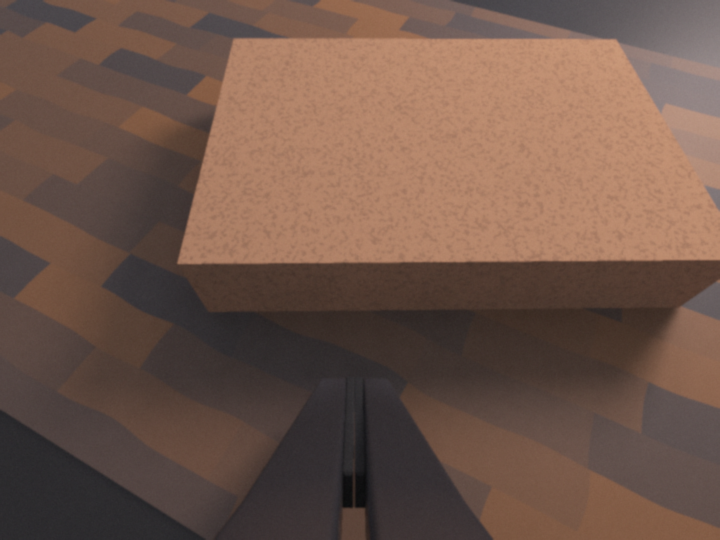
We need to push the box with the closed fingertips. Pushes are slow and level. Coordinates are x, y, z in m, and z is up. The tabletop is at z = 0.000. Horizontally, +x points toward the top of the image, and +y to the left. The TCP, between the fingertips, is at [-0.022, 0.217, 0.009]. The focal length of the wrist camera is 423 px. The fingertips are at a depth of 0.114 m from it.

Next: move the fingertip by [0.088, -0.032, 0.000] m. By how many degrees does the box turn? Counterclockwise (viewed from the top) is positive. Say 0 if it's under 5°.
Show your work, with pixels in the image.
The push goes from [354, 389] to [440, 158].
In the image, it goes mostly up.
The center of mass is at [435, 160]. Projected to the push's height, it's at [433, 169].
The push's line passes through the center of mass.
Pushing up, through the center of mass, slides it with almost no turn.
Answer: 0

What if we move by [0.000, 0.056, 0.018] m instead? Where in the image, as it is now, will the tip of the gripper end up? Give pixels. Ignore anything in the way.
[114, 366]

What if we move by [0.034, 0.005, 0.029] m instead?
[334, 224]
